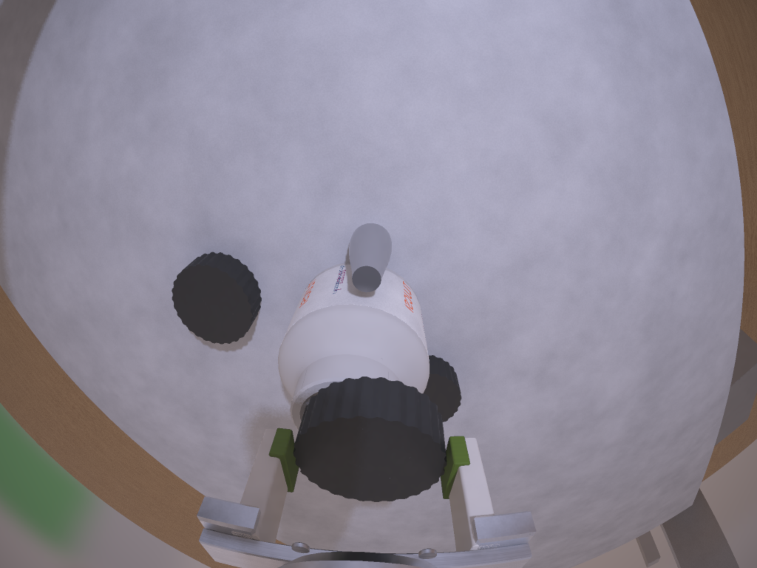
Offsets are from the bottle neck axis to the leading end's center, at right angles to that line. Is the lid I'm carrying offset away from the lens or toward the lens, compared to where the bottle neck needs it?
It's offset toward the lens.
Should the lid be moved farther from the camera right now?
Yes
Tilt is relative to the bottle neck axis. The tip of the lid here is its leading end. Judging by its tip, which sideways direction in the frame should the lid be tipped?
Left
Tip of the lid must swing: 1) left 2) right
1
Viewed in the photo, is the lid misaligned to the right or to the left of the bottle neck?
Right
